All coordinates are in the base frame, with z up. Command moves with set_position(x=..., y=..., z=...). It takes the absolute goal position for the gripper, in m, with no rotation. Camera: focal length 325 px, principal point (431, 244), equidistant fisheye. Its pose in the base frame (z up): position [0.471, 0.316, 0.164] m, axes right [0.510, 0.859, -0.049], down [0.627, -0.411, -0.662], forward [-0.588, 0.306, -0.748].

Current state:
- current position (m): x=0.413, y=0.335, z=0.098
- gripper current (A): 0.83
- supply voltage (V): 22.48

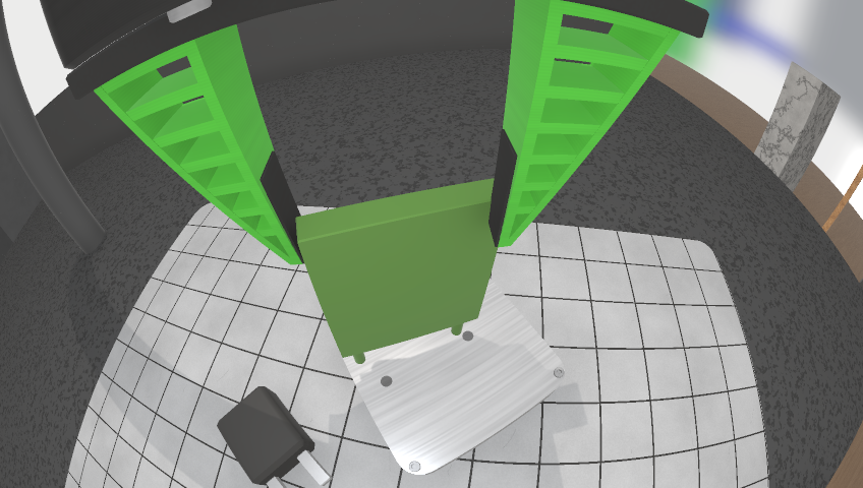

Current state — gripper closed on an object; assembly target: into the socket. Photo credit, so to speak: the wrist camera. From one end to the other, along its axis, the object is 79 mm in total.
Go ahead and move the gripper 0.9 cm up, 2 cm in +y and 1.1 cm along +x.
set_position(x=0.424, y=0.355, z=0.107)

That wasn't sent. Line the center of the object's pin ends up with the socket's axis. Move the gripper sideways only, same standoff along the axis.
set_position(x=0.418, y=0.341, z=0.098)
